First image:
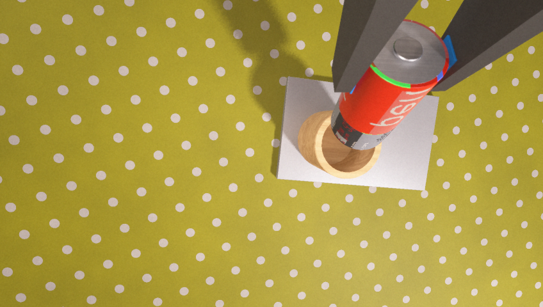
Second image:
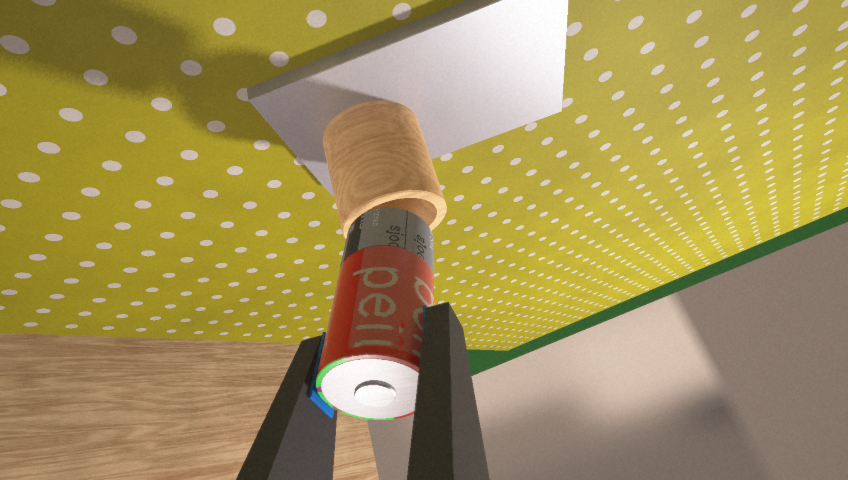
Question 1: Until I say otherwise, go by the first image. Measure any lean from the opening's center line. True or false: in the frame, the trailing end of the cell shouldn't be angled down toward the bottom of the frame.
False
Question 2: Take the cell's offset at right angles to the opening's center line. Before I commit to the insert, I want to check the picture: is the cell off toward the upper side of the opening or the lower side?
It's off toward the upper side in the picture.
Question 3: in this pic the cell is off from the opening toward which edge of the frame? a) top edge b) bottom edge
a
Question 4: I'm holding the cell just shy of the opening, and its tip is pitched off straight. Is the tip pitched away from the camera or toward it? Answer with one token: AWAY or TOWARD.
AWAY
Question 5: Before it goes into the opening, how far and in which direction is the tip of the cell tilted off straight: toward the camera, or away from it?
10° away from the camera
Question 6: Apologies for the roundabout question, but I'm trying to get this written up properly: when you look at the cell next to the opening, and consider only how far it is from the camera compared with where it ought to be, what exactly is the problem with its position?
It's too close to the camera
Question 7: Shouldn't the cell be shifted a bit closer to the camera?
No
